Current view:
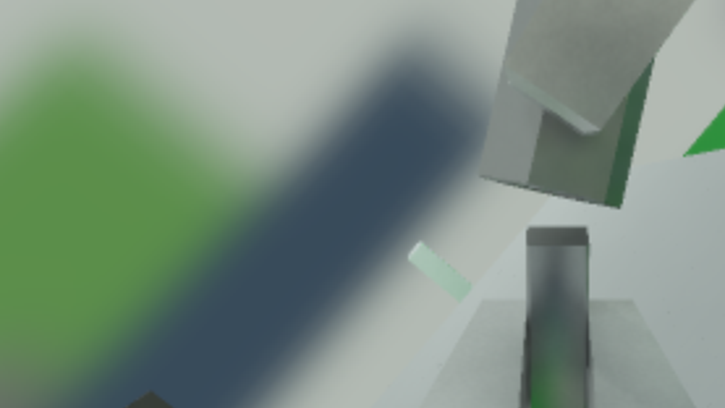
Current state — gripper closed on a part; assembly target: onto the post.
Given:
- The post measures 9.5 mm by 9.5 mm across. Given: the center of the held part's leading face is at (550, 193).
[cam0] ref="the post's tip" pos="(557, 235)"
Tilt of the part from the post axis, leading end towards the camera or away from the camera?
Towards
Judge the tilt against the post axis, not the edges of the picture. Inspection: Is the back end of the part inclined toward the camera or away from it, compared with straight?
The back end is inclined 17° away from the camera.
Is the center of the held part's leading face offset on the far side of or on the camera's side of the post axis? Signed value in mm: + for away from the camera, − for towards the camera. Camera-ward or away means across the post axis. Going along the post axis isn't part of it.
4.7
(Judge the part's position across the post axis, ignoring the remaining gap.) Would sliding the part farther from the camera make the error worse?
Yes
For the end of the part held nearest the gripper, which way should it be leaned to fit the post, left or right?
left
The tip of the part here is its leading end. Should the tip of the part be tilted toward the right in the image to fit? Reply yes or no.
yes
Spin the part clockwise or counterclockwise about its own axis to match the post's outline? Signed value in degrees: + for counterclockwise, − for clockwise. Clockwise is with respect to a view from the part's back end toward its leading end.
19
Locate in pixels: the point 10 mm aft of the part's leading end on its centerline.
(564, 130)
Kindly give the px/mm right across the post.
6.5
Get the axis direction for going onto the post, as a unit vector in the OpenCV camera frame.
[0.00, 0.95, 0.30]
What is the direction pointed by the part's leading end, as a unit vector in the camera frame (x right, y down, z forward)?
[-0.22, 0.98, 0.00]
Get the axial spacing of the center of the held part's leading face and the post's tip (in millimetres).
5.4 mm
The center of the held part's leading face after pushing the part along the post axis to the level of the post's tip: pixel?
(550, 226)
